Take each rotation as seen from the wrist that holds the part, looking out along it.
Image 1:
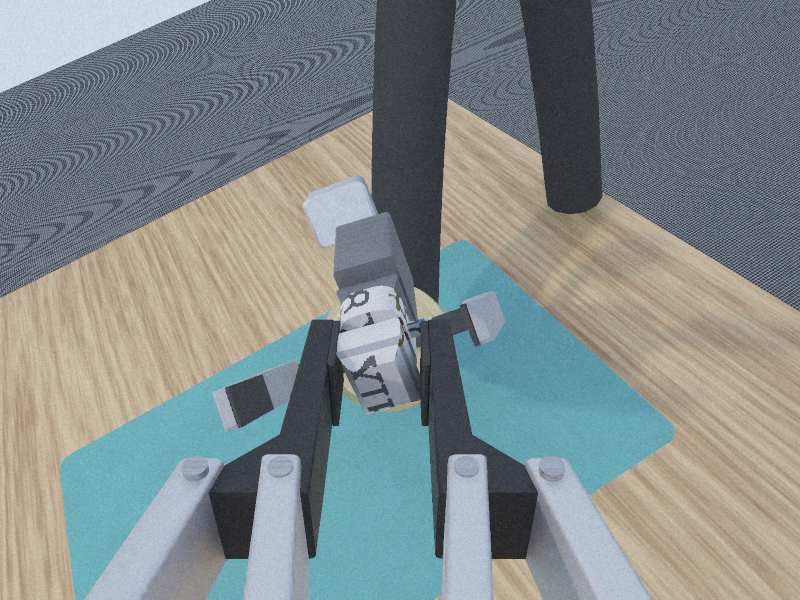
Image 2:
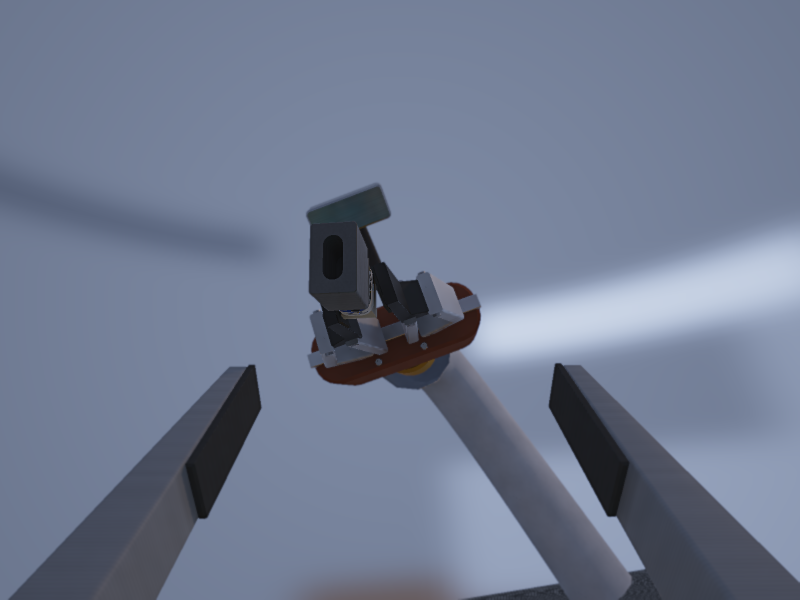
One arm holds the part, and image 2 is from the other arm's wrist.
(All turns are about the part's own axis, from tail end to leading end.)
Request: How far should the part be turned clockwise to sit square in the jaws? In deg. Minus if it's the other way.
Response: 16.8
